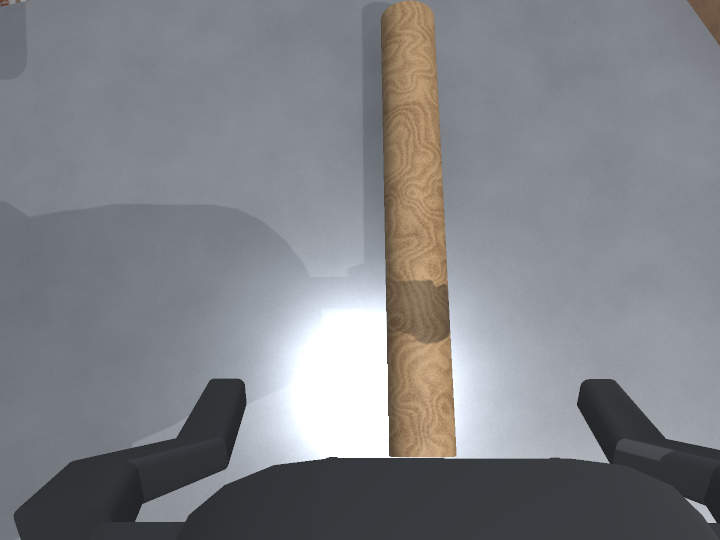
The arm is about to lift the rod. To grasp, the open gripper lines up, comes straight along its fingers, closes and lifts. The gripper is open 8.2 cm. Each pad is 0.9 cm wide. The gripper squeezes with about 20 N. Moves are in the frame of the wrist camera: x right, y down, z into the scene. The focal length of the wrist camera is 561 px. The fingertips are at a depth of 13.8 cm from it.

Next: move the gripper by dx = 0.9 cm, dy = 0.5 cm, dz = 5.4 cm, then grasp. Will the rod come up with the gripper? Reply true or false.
false

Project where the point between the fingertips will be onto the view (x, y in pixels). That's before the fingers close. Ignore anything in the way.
(423, 373)

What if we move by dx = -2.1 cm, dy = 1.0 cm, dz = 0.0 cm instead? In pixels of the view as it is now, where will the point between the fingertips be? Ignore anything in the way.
(325, 435)

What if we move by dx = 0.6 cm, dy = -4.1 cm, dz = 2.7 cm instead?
(423, 233)

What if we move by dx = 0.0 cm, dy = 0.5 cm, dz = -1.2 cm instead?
(417, 429)

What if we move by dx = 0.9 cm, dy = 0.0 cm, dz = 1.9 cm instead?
(437, 379)
